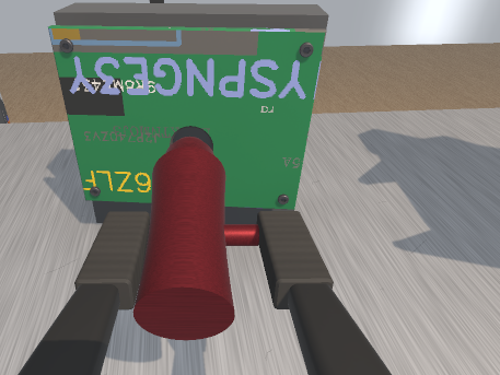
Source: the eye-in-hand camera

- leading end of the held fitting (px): (190, 151)
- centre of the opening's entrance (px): (191, 146)
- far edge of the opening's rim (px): (187, 164)
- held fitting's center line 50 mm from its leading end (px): (185, 286)
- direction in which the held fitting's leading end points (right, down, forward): [0.00, -0.73, 0.68]
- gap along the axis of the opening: 28 mm
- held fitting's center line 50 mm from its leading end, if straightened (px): (164, 260)
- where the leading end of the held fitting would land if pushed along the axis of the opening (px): (198, 116)
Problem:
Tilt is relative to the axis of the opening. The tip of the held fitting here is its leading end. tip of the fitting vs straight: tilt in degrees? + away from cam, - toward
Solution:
-8.1°
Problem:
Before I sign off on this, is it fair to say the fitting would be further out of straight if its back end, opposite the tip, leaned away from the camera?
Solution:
Yes
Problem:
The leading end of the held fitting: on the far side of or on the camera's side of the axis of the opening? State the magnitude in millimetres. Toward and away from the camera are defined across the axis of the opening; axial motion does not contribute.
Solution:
camera's side, 12 mm
